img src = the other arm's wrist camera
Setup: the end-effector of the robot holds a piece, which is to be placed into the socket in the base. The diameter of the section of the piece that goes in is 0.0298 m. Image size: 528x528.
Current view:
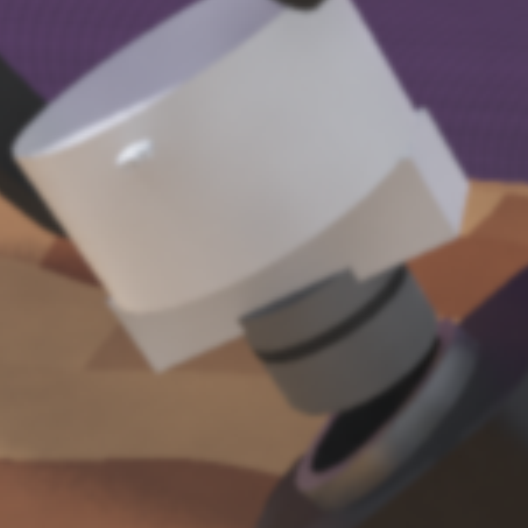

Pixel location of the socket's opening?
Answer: [374, 402]
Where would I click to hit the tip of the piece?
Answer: [365, 363]
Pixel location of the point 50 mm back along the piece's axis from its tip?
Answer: [210, 120]
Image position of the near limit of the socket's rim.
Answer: [391, 419]
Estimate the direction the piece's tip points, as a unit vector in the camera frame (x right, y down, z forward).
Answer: [0.50, 0.79, 0.36]
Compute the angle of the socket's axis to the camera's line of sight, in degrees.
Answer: 76°
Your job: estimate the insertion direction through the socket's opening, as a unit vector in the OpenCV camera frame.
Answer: [0.72, 0.67, 0.20]
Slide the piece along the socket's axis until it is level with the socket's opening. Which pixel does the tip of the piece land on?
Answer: [389, 386]
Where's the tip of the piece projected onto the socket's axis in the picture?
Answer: [349, 379]
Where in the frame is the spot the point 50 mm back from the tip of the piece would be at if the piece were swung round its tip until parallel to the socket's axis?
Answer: [149, 163]
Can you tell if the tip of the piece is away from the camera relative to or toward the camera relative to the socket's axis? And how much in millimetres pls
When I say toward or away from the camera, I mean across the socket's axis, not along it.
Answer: Unclear from this view: probably between 4.0 mm toward and 8.0 mm away. I'd look again from closer, or from another side.
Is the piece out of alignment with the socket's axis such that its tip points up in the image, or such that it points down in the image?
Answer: down
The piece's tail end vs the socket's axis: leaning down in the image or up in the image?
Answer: up
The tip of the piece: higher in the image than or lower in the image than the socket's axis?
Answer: higher
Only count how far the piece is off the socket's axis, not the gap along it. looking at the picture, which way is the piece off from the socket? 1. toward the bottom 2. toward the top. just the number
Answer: 2
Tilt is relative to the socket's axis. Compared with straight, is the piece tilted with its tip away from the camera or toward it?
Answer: It's tilted with its tip away from the camera.
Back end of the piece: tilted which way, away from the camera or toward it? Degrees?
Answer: Toward the camera, 11°
